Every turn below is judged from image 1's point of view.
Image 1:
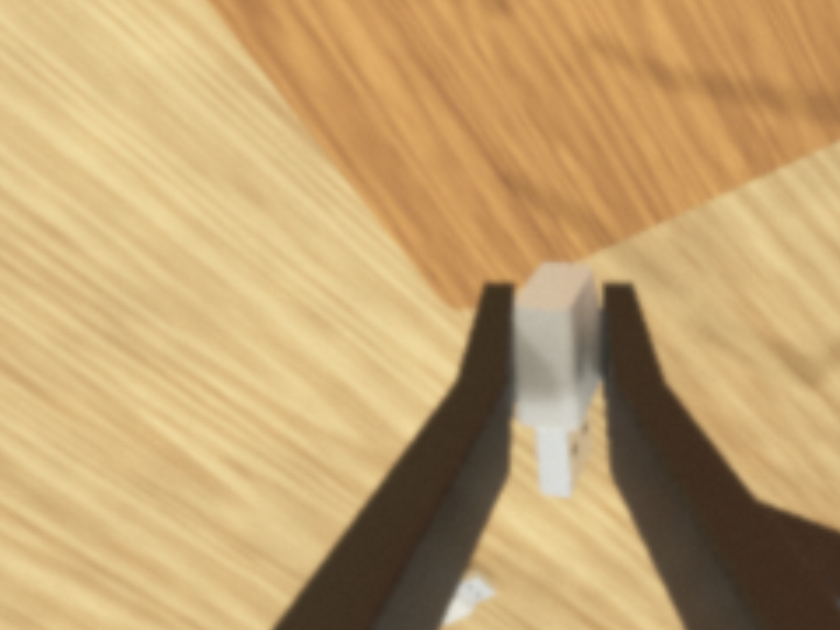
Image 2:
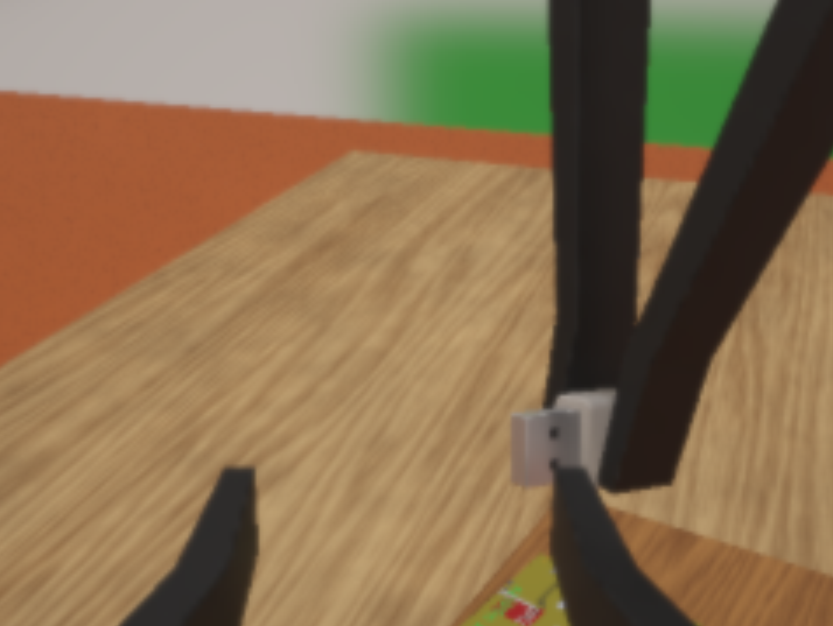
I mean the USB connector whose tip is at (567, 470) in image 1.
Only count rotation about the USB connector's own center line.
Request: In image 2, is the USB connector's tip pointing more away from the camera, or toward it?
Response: toward

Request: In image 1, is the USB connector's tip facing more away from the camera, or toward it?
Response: away

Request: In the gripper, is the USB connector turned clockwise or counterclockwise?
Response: clockwise
